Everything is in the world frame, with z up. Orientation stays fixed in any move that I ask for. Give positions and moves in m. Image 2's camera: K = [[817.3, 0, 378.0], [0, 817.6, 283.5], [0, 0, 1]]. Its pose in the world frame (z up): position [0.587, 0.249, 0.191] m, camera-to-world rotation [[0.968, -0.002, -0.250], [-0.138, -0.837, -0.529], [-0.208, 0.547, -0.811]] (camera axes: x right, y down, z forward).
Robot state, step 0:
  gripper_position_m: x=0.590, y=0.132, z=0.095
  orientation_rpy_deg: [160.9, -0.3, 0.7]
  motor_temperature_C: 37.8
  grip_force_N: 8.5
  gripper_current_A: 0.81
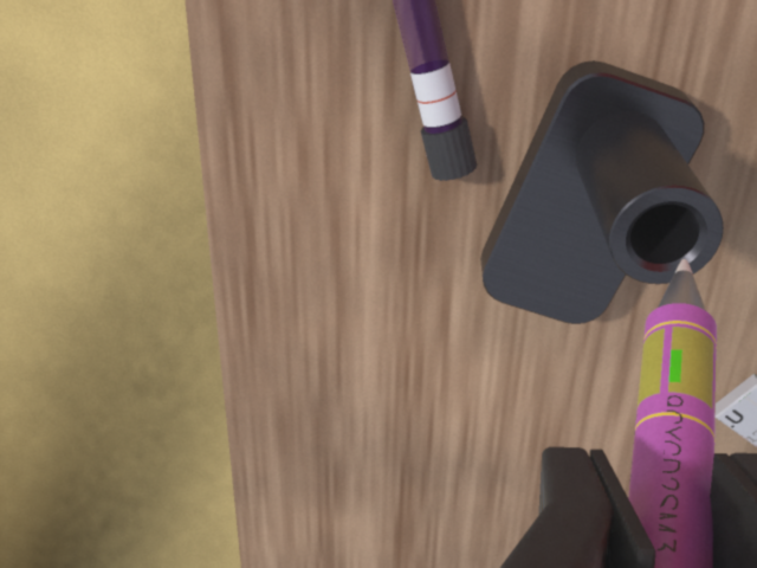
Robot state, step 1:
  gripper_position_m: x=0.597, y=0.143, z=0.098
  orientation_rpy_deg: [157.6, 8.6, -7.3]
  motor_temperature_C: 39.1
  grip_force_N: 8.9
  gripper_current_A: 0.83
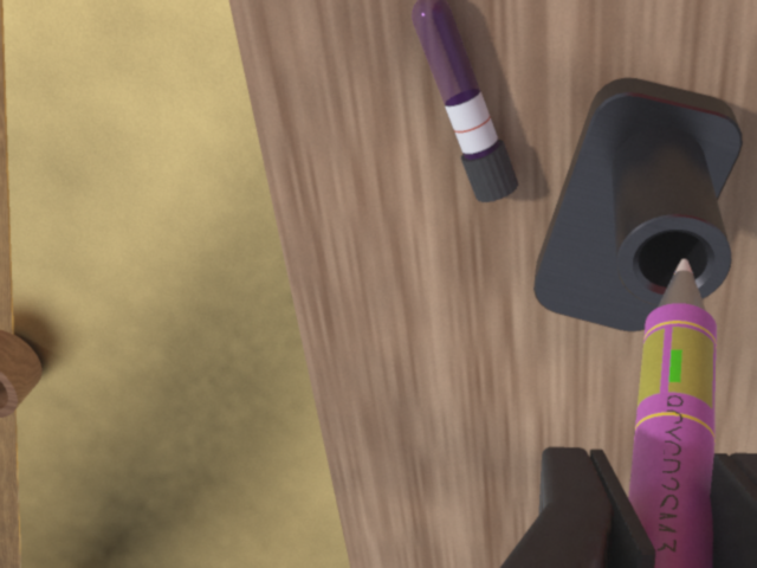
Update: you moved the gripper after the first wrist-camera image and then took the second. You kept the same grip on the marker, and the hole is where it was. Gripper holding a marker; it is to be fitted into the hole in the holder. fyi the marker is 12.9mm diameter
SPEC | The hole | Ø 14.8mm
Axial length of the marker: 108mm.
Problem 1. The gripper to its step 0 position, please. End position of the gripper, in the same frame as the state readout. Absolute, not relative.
x=0.590, y=0.132, z=0.095
